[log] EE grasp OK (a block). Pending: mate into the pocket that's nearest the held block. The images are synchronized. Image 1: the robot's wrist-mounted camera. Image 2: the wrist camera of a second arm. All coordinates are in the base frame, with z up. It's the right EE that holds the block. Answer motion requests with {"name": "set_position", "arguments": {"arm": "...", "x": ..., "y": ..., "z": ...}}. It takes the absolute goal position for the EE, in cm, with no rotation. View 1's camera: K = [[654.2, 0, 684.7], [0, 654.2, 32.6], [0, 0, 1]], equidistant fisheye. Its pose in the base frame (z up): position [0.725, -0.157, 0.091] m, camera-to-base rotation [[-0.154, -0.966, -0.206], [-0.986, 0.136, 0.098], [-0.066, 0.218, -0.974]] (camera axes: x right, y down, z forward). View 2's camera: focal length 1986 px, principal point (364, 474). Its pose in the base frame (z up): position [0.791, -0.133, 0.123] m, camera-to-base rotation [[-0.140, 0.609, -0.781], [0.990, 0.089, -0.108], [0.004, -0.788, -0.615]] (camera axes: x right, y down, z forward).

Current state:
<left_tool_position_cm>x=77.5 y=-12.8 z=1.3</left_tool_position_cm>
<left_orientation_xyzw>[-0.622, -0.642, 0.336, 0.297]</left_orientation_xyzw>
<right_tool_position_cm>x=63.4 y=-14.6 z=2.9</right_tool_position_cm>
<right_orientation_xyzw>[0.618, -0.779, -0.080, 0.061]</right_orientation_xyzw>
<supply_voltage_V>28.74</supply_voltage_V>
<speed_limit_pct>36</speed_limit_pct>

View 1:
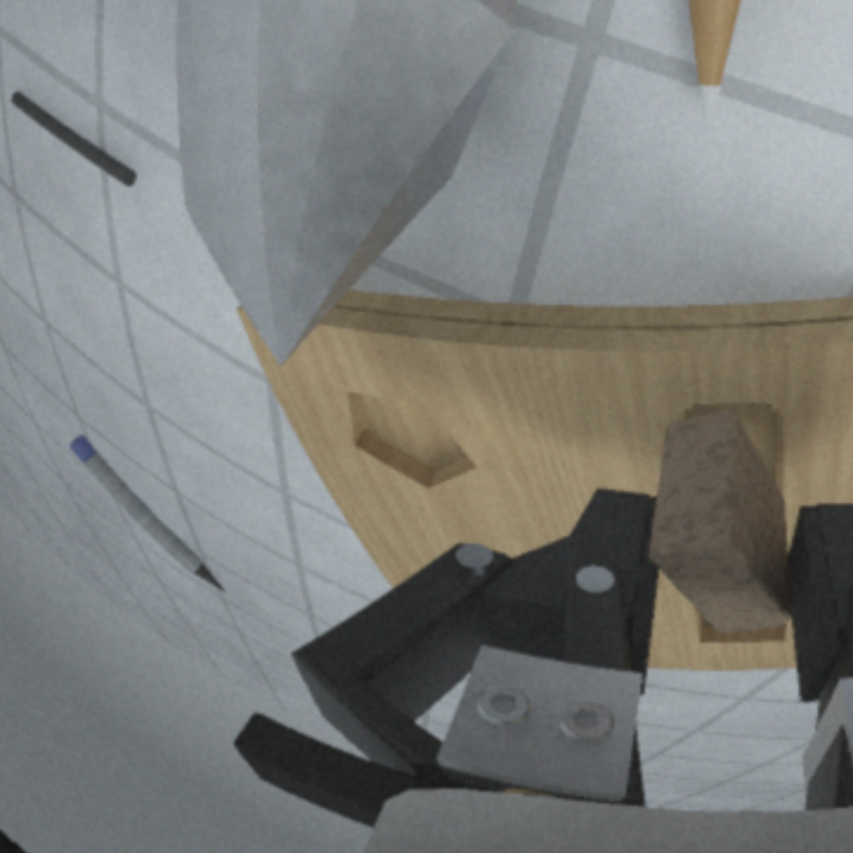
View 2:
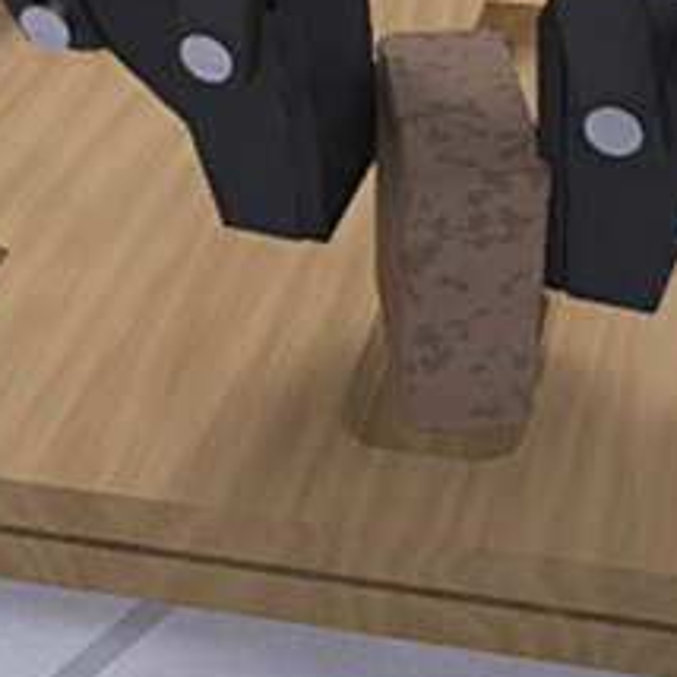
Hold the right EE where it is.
{"name": "set_position", "arguments": {"arm": "right", "x": 63.4, "y": -14.6, "z": 2.9}}

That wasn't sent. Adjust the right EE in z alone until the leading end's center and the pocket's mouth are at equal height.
{"name": "set_position", "arguments": {"arm": "right", "x": 63.4, "y": -14.6, "z": 2.4}}
